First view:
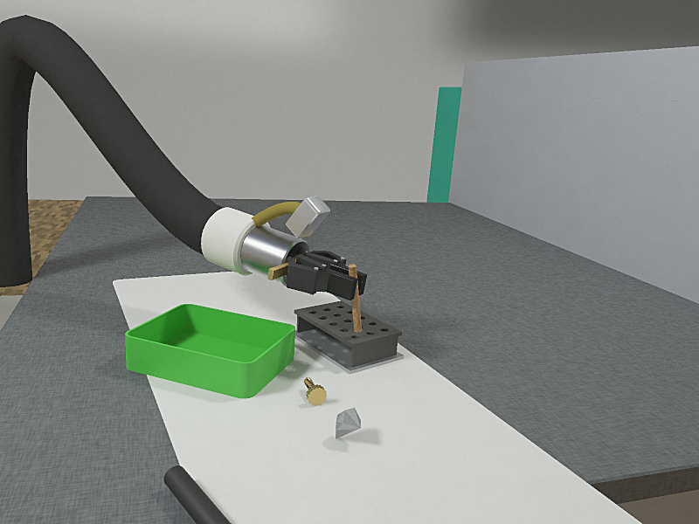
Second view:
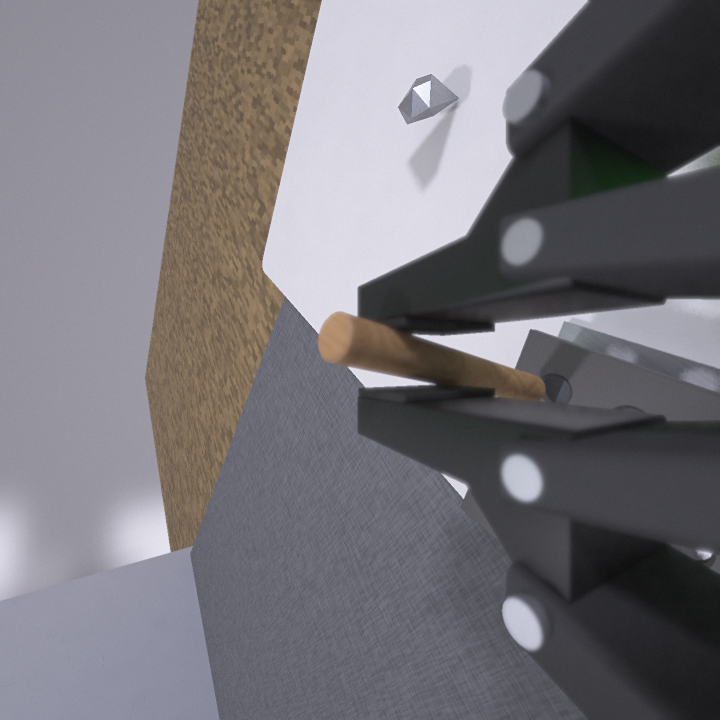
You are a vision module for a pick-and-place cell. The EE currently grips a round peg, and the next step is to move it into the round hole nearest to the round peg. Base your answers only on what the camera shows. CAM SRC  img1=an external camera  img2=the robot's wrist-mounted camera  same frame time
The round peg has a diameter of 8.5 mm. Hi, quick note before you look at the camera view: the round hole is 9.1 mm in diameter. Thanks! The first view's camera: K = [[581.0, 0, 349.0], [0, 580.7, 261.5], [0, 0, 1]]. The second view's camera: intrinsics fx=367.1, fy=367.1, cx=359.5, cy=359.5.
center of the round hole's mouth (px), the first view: (355, 336)
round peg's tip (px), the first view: (358, 330)
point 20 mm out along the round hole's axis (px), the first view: (357, 319)
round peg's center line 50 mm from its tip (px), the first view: (354, 289)
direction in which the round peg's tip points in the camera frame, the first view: [0.09, 0.93, 0.36]
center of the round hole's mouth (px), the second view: (553, 391)
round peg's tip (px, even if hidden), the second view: (531, 389)
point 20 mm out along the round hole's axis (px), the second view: (519, 394)
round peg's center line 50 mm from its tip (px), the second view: (433, 363)
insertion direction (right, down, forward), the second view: [0.79, 0.00, 0.61]
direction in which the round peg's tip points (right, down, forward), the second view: [0.72, 0.16, 0.67]
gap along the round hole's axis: 8 mm
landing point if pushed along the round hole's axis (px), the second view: (543, 388)
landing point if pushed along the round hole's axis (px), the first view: (357, 337)

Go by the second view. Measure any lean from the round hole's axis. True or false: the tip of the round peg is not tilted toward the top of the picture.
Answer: True

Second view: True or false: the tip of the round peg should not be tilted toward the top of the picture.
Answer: False

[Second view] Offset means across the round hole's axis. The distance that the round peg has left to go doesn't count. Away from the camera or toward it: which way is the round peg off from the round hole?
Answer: away

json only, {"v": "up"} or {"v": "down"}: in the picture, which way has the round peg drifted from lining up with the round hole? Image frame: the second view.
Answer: {"v": "up"}

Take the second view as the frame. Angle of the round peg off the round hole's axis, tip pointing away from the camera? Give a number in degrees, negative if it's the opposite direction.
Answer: 6.6

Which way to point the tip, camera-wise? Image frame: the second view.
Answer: Toward the camera.
